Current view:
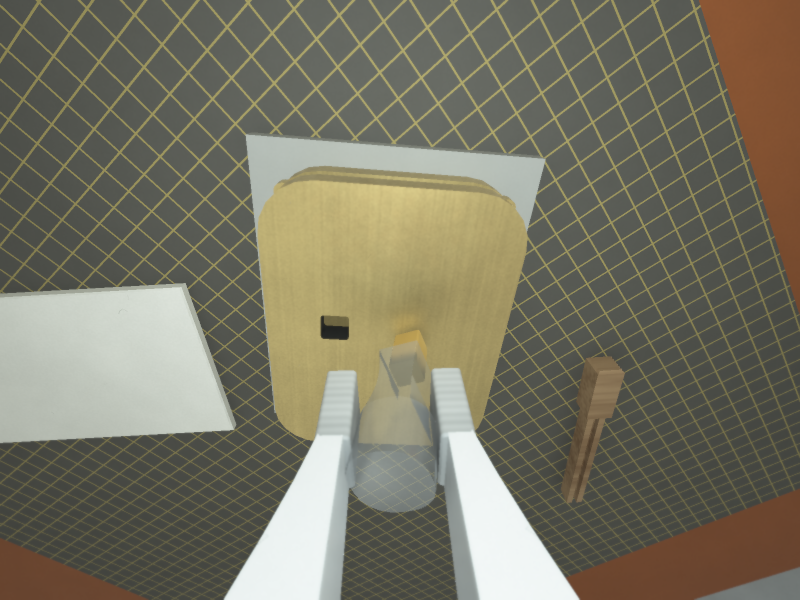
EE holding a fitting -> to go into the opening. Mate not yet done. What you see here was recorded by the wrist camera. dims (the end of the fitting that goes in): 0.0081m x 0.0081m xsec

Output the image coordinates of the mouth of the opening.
(334,327)

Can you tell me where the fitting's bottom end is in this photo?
(411,342)

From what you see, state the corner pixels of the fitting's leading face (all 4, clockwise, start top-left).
(395,335), (418,329), (427,349), (404,354)

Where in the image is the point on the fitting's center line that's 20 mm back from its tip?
(404,385)

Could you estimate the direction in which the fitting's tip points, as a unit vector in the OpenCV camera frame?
[0.12, -0.48, 0.87]

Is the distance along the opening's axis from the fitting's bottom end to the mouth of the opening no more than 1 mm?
Yes

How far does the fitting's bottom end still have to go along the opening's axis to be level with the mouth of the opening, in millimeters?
1 mm

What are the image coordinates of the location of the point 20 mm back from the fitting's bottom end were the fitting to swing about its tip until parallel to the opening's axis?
(415,386)

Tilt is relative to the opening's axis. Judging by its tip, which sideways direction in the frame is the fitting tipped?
Right

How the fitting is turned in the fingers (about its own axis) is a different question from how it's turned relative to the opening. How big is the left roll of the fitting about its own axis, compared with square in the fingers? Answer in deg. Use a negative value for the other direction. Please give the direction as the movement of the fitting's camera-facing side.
20

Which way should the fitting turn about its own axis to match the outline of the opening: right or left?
Right

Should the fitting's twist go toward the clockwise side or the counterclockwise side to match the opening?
clockwise

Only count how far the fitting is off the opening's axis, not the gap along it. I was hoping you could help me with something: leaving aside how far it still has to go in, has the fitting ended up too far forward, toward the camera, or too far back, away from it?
back

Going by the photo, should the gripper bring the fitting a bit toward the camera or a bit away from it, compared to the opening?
A bit toward the camera, 4 mm.

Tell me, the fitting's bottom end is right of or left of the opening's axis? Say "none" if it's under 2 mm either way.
Right

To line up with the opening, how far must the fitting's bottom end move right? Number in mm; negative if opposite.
-24
